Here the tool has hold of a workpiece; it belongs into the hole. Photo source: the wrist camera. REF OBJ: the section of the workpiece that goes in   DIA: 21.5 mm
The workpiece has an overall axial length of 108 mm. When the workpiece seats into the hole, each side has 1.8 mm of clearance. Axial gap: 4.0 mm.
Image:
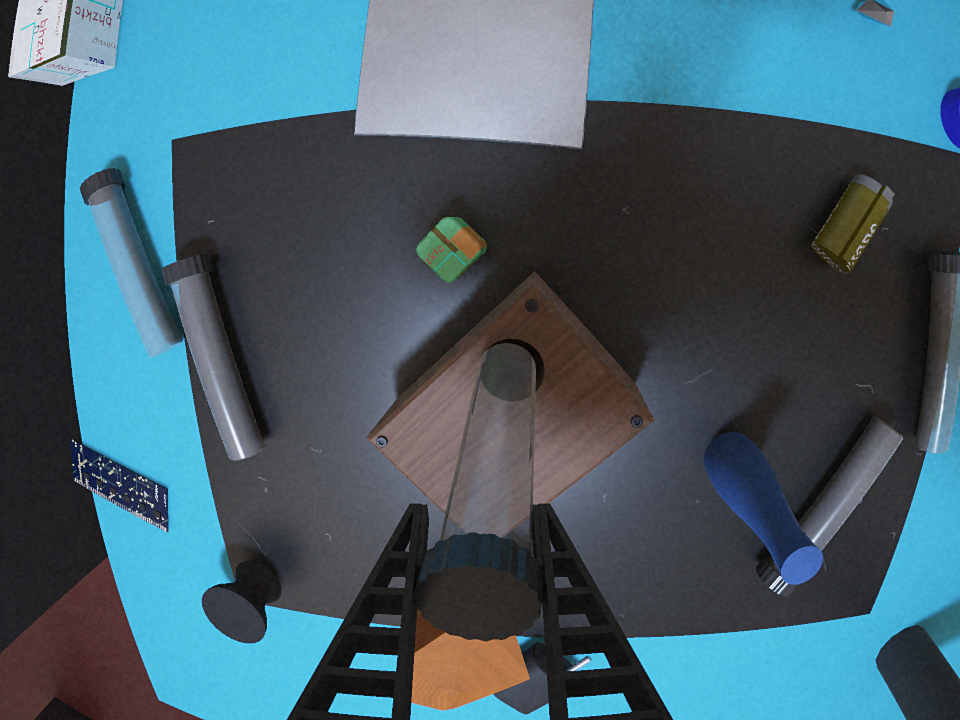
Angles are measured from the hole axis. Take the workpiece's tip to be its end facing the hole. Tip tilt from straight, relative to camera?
11° toward the camera.
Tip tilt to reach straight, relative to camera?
11° away from the camera.
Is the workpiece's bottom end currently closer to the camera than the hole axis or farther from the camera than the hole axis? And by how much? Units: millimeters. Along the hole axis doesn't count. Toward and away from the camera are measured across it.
1.7 mm closer
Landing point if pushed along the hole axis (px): x=507, y=365
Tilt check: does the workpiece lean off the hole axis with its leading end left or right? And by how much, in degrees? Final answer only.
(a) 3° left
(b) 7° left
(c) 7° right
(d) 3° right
a
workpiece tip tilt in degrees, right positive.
-3
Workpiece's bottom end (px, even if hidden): x=507, y=368
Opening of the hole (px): x=511, y=370
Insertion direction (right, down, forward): [0.11, -0.26, 0.96]
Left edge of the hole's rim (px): x=479, y=363
